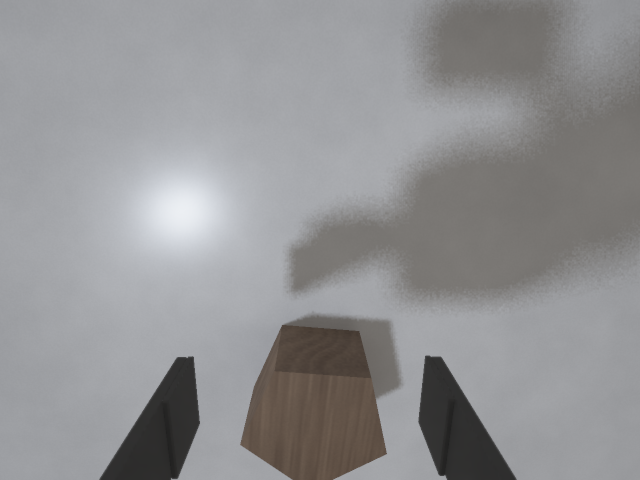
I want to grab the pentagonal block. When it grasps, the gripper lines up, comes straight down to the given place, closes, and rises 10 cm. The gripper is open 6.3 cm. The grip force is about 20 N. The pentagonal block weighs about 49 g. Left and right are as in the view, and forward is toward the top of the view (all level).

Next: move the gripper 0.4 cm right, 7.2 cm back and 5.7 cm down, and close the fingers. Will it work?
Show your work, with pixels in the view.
Open fingertips: (255, 436) and (383, 435)
Their height above the table: 0.8 cm
Way in: clear.
The fingers overlap it by 2.7 cm from their tips.
They meet a corner or a slope.
That's too steep for friction to hold.
Answer: No.
